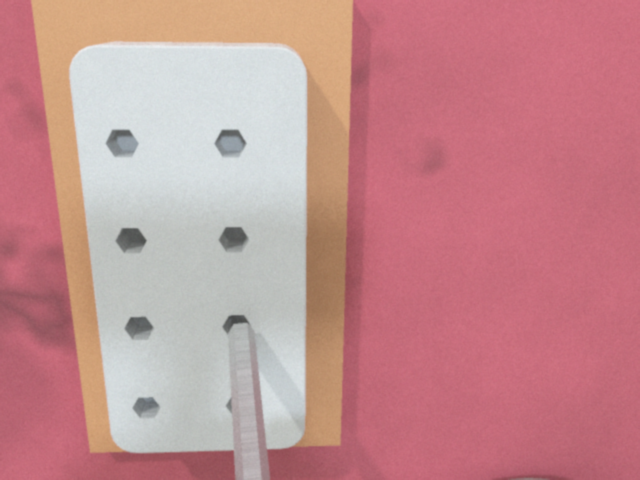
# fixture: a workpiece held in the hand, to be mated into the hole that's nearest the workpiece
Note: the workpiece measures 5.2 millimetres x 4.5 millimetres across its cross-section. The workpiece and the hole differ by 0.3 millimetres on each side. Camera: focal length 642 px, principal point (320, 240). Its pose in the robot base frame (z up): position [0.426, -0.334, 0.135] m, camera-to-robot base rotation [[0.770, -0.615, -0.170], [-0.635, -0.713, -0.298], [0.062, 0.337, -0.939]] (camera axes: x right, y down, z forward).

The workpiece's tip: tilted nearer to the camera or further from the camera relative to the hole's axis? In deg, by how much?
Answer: Nearer, 11 deg

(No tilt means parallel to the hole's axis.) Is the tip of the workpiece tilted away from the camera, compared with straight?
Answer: No

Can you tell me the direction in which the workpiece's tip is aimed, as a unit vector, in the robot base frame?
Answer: [0.06, 0.22, -0.97]

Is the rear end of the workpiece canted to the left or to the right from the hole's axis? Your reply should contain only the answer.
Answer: Right

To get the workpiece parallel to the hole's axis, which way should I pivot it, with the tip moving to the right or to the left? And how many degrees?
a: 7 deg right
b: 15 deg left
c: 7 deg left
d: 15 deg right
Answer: a

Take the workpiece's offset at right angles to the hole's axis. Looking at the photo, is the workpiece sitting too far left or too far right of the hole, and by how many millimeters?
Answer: Too far right, 0.9 mm

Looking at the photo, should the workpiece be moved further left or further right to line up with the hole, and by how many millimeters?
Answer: Further left, 0.9 mm

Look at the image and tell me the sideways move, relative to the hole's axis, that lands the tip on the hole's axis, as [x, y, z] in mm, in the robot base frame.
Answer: [-1.0, 0.4, 0.0]
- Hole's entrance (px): (236, 326)
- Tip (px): (241, 331)
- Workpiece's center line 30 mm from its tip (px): (250, 453)
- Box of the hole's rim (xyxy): [222, 315, 250, 338]
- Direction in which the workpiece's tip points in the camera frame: [-0.15, -0.52, 0.84]
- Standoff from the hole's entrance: 2.8 mm
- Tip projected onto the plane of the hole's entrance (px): (241, 324)
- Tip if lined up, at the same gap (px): (236, 333)
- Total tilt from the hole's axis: 13 deg
